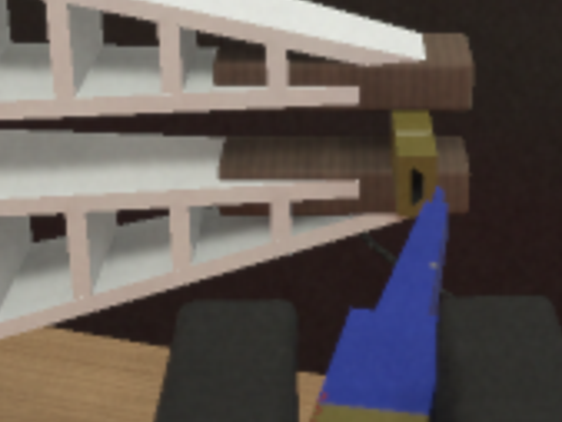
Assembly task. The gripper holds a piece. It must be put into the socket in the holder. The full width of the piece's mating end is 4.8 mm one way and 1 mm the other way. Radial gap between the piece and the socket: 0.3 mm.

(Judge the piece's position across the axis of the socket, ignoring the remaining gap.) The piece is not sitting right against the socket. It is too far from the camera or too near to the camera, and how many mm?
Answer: Too near to the camera, by 2 mm.
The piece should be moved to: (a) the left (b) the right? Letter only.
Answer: a
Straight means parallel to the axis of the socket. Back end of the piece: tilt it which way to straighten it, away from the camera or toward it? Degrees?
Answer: Away from the camera, 8°
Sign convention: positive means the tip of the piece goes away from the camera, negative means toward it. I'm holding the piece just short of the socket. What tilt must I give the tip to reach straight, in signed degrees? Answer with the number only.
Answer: -8
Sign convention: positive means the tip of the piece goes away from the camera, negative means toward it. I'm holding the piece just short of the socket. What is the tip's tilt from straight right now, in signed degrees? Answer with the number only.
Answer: 8
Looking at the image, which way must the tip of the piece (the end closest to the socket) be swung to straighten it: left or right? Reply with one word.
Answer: left
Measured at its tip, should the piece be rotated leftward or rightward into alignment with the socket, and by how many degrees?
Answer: Leftward, 10°
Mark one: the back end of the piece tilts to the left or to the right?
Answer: left
